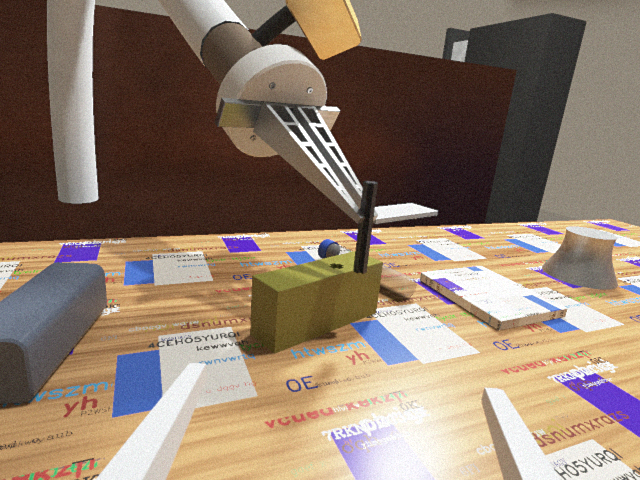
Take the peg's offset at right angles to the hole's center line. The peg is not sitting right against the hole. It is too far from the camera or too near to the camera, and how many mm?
Too near to the camera, by 14.6 mm.
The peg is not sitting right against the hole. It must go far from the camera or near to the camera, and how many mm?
Far from the camera, by 14.6 mm.
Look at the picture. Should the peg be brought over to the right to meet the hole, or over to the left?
left
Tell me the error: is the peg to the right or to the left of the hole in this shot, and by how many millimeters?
To the right, 16.1 millimeters
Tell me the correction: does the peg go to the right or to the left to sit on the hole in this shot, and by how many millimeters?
To the left, 16.1 millimeters
